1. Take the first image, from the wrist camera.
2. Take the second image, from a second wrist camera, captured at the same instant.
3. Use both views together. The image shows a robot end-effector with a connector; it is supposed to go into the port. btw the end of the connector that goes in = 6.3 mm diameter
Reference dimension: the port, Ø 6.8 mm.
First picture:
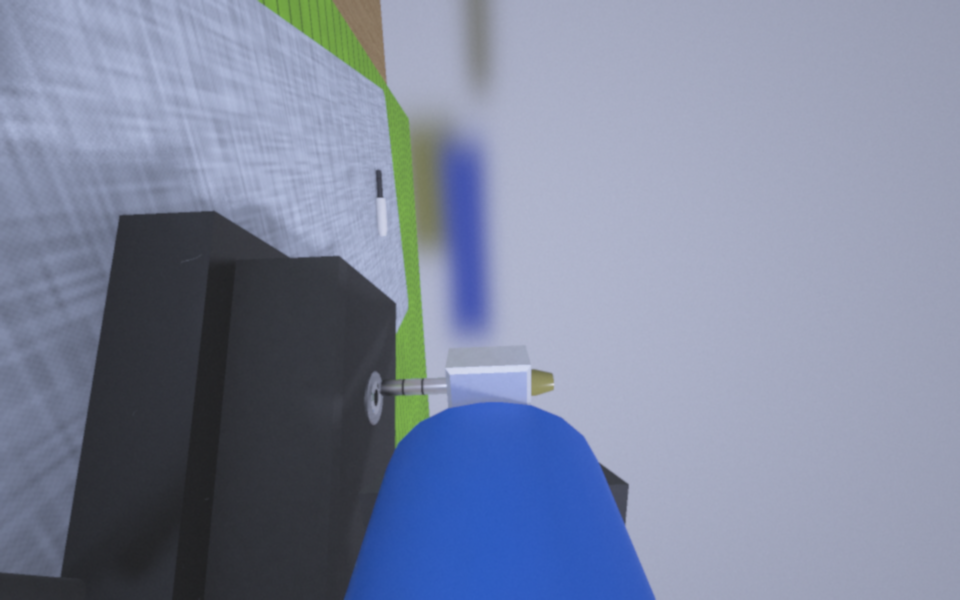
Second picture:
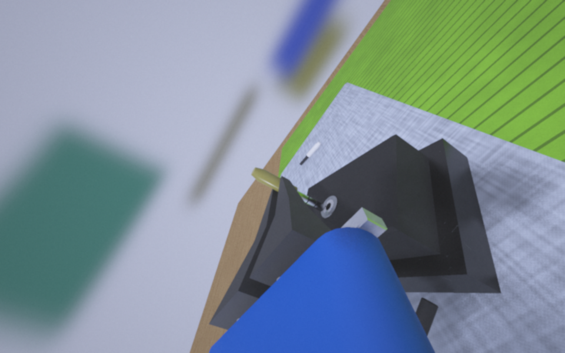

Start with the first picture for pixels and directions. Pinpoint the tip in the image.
[380, 388]
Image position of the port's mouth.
[376, 397]
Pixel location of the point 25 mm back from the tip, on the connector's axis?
[443, 385]
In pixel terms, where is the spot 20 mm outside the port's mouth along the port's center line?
[426, 395]
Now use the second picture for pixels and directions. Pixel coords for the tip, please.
[323, 208]
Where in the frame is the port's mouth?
[328, 206]
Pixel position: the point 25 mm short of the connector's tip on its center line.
[299, 195]
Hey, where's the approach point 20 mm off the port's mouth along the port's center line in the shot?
[309, 195]
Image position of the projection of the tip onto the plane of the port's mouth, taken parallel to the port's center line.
[325, 209]
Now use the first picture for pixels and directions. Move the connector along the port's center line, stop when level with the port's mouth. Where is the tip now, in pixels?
[374, 388]
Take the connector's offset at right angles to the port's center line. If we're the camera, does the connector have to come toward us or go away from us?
away from us
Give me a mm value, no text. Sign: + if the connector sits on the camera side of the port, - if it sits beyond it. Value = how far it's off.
2.0
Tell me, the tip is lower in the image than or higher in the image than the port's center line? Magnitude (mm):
3.6 mm higher
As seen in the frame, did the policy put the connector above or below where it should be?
Above
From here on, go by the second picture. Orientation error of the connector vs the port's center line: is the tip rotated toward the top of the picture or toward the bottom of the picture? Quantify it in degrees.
0°
